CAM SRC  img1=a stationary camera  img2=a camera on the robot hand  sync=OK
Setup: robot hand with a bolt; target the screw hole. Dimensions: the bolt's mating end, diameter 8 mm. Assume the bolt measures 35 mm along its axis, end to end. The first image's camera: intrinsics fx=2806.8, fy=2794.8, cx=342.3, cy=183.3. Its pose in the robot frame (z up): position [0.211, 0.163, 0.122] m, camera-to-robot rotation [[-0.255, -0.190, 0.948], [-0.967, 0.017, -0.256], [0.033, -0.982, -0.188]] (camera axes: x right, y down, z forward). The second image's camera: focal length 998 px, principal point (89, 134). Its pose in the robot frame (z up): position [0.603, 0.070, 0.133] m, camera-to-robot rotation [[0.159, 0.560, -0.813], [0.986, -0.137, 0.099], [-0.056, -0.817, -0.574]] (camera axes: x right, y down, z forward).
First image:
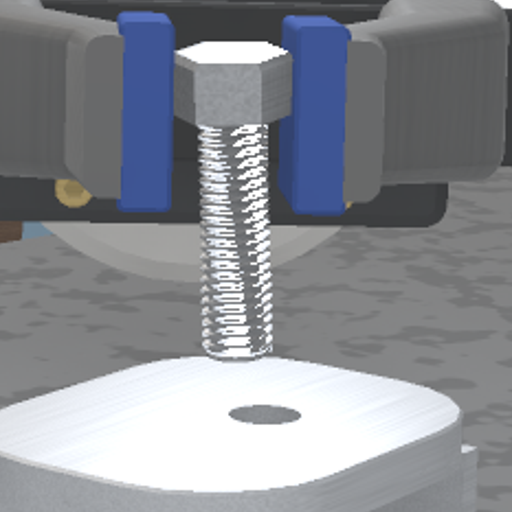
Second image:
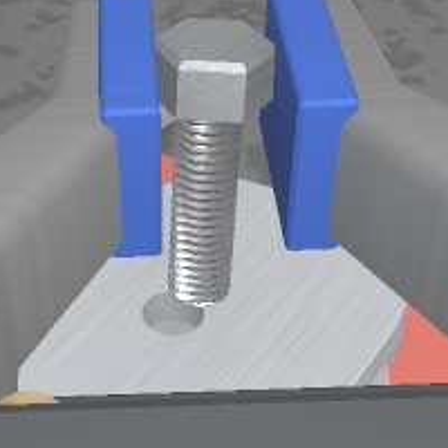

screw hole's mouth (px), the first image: (264, 414)
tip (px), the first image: (237, 352)
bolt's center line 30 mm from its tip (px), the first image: (232, 95)
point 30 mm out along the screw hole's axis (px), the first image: (272, 154)
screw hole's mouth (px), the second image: (173, 312)
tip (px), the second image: (198, 288)
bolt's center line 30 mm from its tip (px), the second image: (211, 79)
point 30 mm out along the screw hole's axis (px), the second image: (170, 128)
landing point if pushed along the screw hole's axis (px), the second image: (198, 325)
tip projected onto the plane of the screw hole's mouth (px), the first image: (235, 408)
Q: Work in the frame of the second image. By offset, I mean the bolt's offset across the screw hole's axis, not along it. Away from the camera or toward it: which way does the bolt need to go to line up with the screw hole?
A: away
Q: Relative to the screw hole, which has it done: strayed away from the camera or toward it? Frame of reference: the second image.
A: toward
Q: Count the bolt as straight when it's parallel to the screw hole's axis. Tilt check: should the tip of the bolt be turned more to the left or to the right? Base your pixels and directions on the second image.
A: right
